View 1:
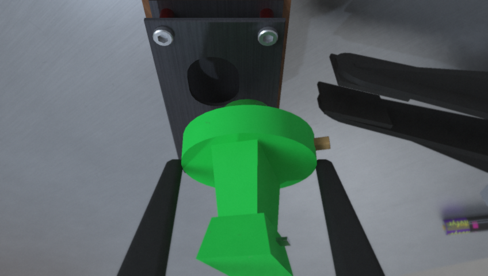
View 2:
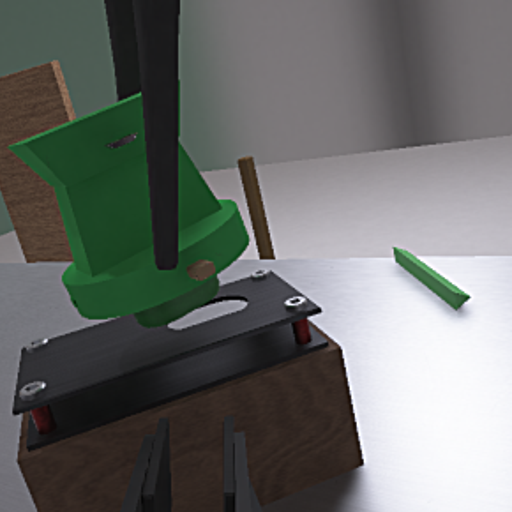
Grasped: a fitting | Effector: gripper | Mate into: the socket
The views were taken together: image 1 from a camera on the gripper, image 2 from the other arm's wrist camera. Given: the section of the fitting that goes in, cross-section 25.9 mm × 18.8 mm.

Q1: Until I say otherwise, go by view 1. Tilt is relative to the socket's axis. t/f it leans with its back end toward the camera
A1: false
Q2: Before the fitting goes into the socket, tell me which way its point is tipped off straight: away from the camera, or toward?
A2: Toward
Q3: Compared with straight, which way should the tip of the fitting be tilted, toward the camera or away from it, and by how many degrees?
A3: Away from the camera, 8.1°
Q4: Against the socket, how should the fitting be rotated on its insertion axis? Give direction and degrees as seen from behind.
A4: Clockwise 14.8°
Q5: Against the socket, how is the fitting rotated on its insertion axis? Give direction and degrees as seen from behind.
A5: Anticlockwise 14.8°
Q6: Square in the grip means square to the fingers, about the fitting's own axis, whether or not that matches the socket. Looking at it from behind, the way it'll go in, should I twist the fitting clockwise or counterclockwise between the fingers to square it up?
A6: clockwise
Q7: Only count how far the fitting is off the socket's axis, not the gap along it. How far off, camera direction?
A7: 8.1 mm too far from the camera.
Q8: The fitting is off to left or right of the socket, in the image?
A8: Right
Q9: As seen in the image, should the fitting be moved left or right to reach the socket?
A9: Left
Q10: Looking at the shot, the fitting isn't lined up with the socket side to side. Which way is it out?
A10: Right
